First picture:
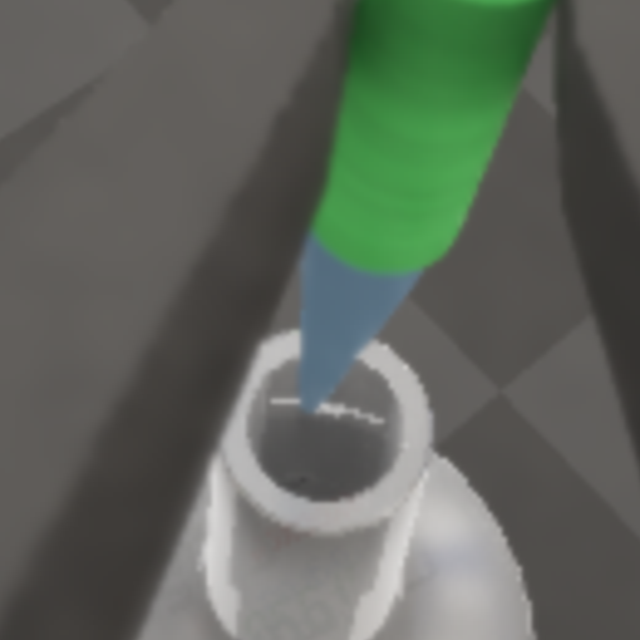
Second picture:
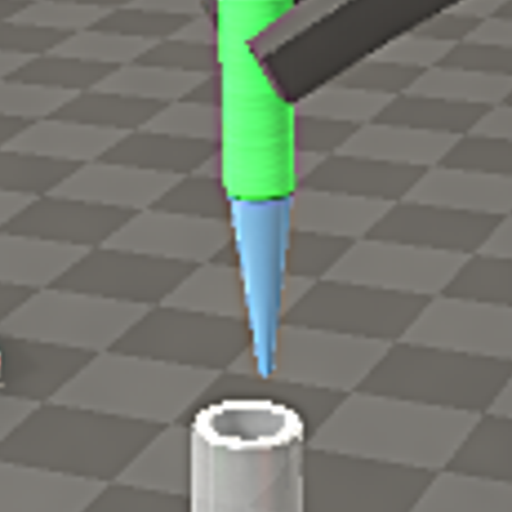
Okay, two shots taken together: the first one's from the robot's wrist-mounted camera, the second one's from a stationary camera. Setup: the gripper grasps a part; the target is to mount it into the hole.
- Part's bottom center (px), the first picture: (310, 400)
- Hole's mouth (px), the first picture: (325, 424)
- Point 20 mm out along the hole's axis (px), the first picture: (341, 324)
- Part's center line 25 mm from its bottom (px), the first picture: (358, 264)
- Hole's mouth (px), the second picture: (248, 423)
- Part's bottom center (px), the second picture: (266, 373)
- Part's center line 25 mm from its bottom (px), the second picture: (262, 243)
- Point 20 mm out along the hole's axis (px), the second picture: (248, 325)
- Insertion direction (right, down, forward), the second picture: [0.02, 0.87, 0.50]
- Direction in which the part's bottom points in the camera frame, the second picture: [0.06, 0.90, 0.42]
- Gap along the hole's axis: 11 mm
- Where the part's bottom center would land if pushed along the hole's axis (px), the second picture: (265, 424)
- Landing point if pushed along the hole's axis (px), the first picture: (302, 451)
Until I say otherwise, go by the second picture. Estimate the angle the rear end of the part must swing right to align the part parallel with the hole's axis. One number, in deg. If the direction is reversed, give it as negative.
2.2
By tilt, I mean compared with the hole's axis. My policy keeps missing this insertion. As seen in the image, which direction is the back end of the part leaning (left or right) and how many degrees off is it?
Left, 2.2 degrees
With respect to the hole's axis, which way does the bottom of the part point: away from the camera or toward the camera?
Toward
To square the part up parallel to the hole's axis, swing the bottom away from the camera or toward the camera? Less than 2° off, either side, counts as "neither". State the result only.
Away
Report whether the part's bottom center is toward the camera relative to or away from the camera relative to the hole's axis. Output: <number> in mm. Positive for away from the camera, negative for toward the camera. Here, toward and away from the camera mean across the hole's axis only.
-1
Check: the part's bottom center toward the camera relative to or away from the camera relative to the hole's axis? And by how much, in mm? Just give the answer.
Toward, 1 mm
